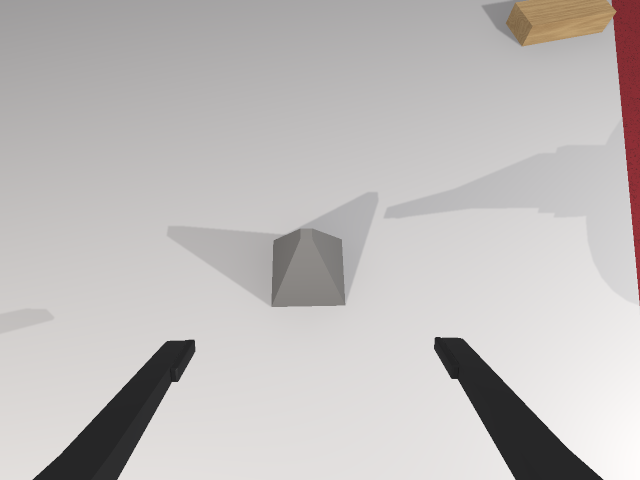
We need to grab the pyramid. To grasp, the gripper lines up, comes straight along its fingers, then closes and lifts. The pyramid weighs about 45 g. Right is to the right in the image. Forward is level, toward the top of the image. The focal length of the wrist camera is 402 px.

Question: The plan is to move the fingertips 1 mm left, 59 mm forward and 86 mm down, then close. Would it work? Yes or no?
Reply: No

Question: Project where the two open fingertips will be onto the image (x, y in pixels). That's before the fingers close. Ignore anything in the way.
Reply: [246, 275] and [382, 274]

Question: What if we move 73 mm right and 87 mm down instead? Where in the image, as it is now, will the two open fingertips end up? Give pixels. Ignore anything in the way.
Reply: [375, 379] and [526, 377]

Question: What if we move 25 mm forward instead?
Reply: [205, 275] and [425, 273]
